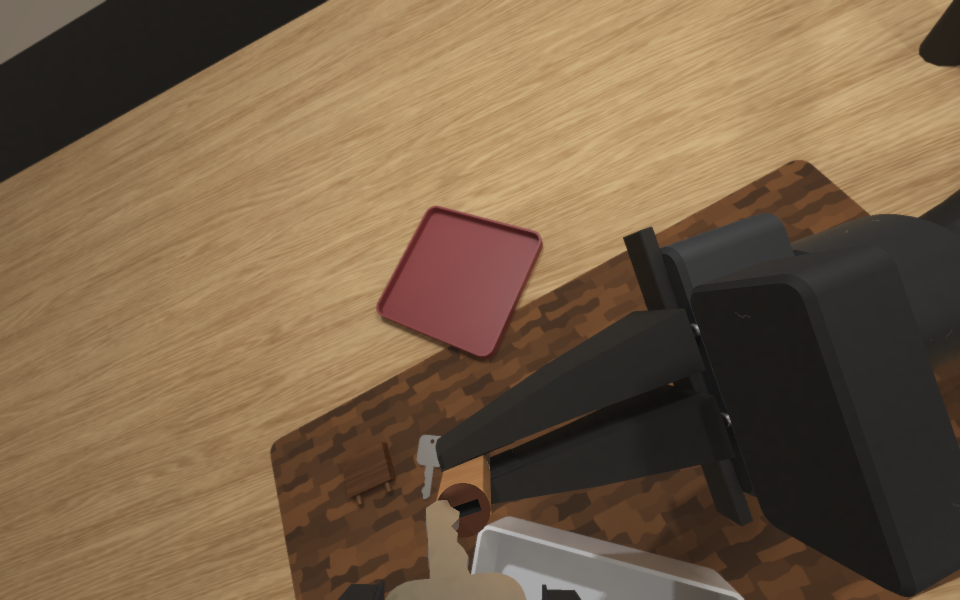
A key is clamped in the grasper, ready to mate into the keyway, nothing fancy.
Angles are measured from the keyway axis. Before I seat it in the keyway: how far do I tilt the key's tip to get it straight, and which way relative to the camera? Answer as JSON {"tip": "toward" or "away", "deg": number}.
{"tip": "away", "deg": 4}
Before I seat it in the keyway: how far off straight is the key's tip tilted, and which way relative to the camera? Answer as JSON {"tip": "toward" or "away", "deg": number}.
{"tip": "toward", "deg": 4}
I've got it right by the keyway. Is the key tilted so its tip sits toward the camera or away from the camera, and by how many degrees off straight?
Tip toward the camera, 4°
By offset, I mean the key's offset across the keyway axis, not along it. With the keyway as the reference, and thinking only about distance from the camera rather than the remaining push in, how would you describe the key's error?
Closer to the camera than the target
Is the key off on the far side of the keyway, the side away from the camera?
No
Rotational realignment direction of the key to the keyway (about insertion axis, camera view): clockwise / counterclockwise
counterclockwise
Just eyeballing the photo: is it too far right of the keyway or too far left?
It's too far left.
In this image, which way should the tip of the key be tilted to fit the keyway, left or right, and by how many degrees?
Right, 11 degrees
